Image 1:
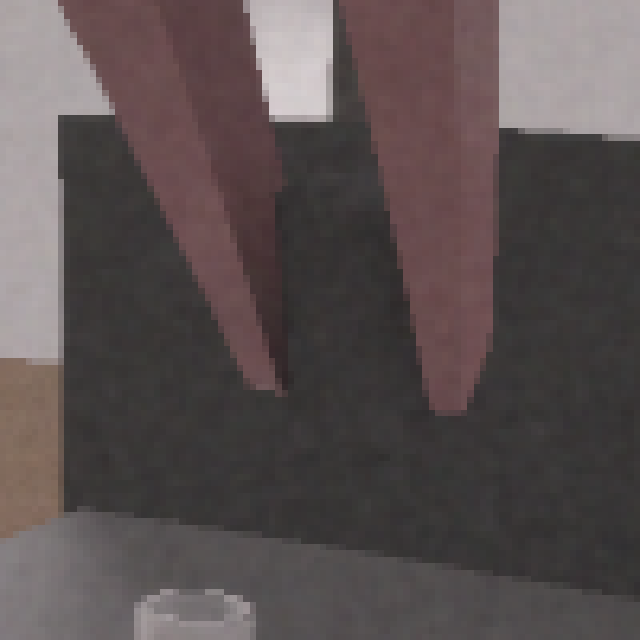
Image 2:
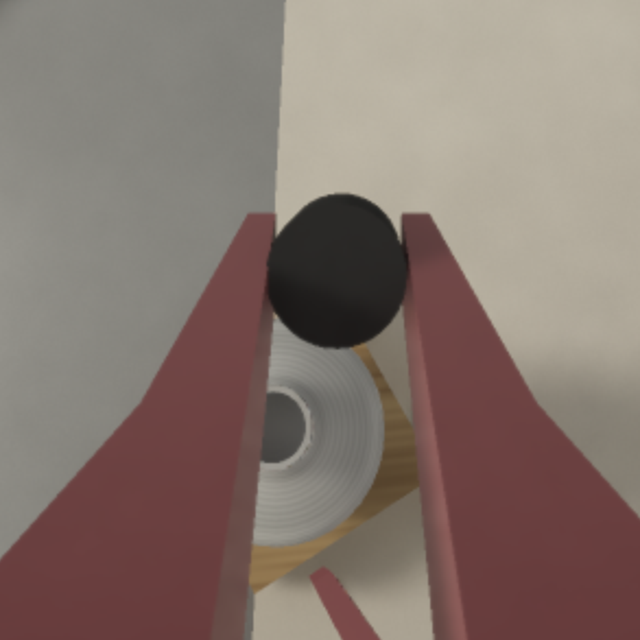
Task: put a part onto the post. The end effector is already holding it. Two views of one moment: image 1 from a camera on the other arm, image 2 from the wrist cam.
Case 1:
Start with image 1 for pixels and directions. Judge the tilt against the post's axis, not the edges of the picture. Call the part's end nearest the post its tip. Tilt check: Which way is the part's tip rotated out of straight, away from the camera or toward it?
The tip is rotated 12° away from the camera.

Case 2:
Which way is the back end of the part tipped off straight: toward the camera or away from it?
The back end is tipped toward the camera.

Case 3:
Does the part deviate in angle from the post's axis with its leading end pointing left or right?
Right

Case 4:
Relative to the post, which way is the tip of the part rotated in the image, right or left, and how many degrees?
Right, 6 degrees

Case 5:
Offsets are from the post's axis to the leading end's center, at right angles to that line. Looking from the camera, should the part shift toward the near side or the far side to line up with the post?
Near side

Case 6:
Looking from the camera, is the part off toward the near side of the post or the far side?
Far side

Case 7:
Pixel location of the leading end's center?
(371, 430)

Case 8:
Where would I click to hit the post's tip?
(196, 606)

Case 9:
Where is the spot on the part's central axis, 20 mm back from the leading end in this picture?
(361, 277)

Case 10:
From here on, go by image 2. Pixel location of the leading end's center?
(341, 253)

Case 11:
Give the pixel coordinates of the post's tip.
(272, 427)

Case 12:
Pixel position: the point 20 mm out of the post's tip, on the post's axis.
(265, 425)

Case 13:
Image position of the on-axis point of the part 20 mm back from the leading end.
(338, 267)

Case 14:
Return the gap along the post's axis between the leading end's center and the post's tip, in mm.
18.1

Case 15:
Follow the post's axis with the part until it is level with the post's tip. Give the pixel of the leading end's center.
(341, 269)

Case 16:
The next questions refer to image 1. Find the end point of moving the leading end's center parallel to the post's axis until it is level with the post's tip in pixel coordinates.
(363, 570)

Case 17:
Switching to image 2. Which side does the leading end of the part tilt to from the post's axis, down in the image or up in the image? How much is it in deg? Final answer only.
14° up

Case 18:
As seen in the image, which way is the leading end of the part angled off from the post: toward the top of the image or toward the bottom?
top
